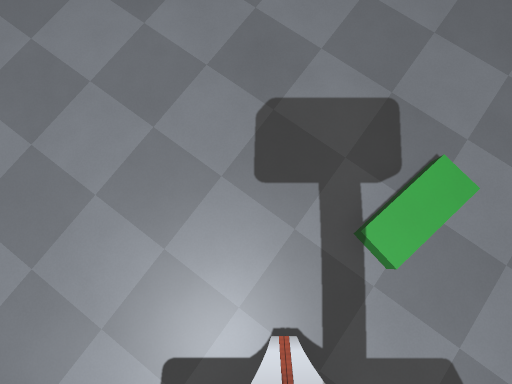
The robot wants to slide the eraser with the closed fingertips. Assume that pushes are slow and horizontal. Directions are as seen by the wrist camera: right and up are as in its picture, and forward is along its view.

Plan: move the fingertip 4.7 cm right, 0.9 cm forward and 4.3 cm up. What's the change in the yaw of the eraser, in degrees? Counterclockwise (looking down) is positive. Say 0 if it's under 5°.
0

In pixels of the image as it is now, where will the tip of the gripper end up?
[385, 232]
